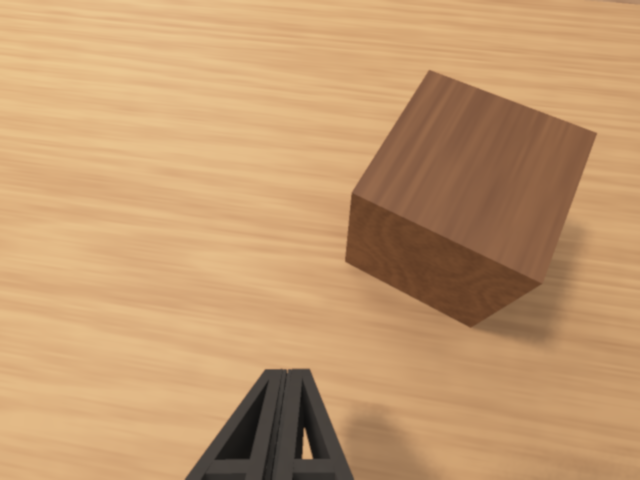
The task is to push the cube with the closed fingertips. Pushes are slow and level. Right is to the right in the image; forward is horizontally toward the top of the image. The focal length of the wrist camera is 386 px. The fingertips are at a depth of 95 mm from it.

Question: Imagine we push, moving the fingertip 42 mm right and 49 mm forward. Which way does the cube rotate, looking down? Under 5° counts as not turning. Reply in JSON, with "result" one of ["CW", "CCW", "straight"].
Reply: {"result": "straight"}
